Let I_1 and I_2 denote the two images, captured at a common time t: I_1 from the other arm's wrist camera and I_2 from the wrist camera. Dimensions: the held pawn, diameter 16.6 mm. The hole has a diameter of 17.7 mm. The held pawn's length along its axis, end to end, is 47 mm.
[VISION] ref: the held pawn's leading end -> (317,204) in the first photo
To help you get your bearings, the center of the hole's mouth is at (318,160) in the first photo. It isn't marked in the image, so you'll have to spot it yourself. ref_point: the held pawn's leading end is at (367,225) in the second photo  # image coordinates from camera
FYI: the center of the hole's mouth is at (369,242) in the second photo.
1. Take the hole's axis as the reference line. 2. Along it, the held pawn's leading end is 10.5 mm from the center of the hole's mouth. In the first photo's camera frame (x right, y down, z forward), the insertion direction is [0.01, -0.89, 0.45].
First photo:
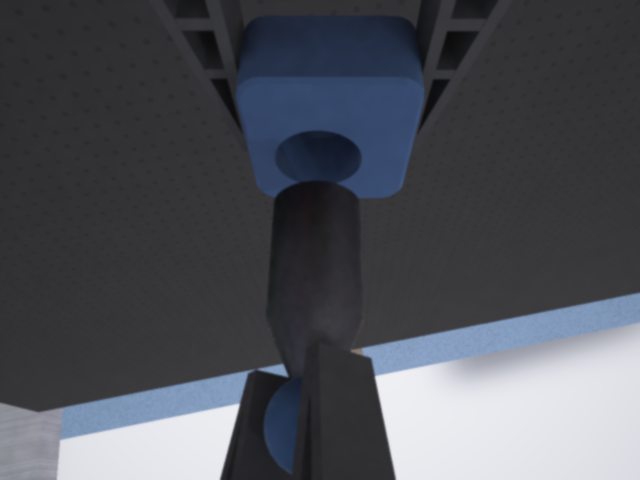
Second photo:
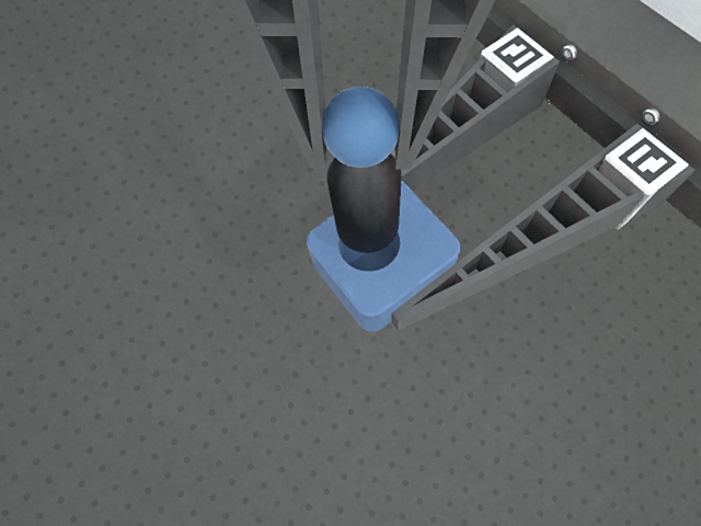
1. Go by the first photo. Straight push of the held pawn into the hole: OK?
Yes. It's lined up and straight, so slide it straight in.
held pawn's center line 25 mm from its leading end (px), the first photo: (314,330)
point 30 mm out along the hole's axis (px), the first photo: (315,299)
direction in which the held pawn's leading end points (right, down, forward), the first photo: [0.01, -0.89, 0.45]
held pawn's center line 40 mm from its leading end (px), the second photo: (360,126)
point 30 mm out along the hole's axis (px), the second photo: (365,185)
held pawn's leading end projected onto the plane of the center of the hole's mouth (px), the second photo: (368,242)
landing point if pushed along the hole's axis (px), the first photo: (317,160)
